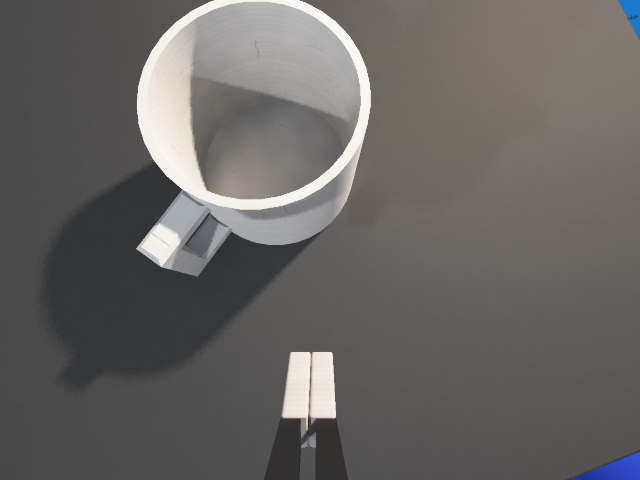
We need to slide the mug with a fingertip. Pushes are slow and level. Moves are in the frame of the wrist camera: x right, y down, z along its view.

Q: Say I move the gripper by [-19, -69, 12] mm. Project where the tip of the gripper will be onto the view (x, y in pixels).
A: [258, 166]

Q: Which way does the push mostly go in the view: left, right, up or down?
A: up

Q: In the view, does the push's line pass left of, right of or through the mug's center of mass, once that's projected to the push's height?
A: Through it

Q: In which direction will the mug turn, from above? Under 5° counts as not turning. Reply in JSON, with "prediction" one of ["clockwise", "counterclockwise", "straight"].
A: {"prediction": "straight"}
